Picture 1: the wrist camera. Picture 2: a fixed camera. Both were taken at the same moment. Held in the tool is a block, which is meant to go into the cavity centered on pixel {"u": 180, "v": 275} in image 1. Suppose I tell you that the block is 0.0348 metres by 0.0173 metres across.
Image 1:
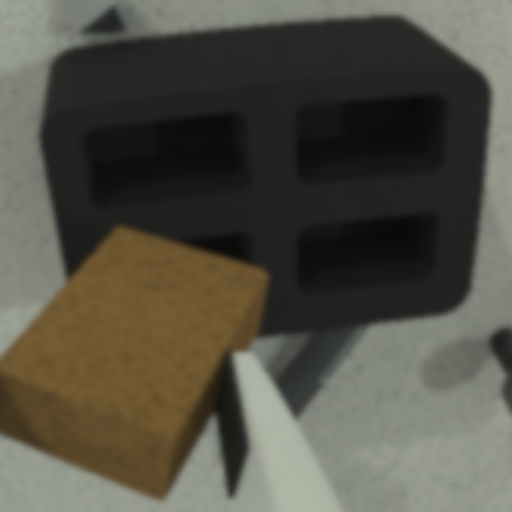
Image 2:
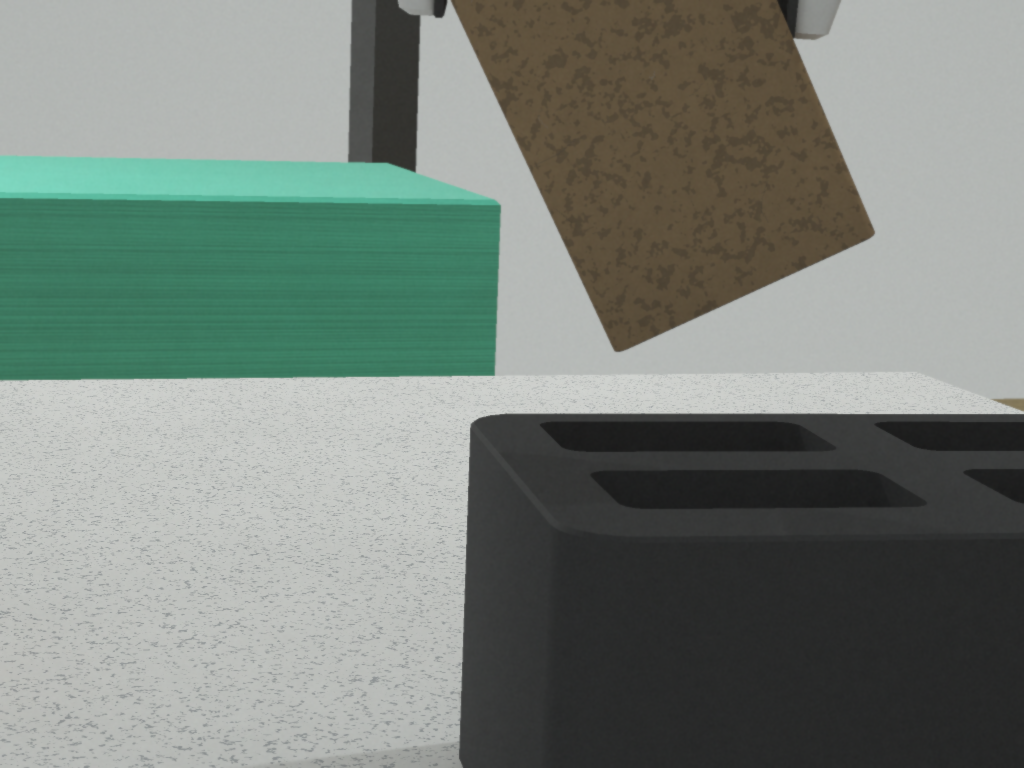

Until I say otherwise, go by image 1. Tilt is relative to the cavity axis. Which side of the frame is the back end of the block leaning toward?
Left
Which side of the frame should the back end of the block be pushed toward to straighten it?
Right
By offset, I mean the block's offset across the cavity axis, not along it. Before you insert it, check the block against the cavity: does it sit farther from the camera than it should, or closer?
Closer
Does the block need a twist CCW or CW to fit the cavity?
It needs a 10° twist CCW.
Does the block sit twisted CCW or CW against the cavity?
It sits twisted 10° CW.
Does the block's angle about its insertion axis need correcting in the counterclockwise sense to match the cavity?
Yes.
